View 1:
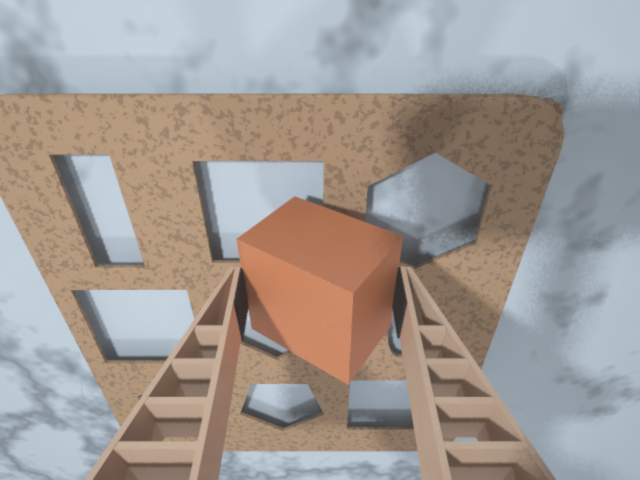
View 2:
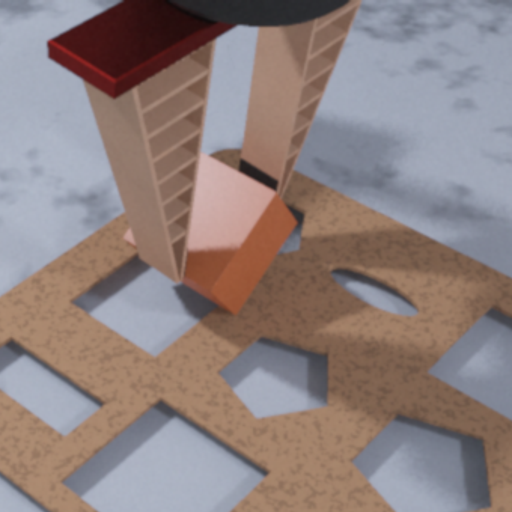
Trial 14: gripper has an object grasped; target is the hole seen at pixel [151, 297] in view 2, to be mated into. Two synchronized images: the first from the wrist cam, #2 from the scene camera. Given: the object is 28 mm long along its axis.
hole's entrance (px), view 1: (263, 216)
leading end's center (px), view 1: (343, 262)
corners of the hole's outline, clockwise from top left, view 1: (192, 161), (323, 161), (322, 263), (212, 263)
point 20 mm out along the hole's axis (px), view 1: (256, 250)
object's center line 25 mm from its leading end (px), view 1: (300, 307)
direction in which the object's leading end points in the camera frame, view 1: [0.57, -0.52, 0.64]
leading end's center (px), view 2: (223, 244)
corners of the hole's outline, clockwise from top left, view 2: (68, 300), (147, 244), (233, 294), (154, 356)
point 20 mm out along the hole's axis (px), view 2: (150, 256)
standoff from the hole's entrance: 13 mm
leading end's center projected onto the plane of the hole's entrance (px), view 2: (222, 271)
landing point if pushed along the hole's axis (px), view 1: (342, 239)

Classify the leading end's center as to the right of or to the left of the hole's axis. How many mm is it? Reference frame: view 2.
right, 26 mm

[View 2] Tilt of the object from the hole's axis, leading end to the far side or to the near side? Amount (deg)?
far side, 29°

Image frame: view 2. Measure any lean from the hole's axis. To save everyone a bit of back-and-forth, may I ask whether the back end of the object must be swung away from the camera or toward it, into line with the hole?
Away

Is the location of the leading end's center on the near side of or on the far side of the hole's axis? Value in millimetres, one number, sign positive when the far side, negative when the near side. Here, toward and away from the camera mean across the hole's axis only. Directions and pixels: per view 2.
15

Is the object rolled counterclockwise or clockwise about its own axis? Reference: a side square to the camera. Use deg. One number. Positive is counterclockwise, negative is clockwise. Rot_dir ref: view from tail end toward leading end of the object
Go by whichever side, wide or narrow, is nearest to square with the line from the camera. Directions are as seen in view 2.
16

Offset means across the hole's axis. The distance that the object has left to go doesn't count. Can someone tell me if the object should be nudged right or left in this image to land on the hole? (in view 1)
It should be nudged left.

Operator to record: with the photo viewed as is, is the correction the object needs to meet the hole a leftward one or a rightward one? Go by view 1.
Leftward
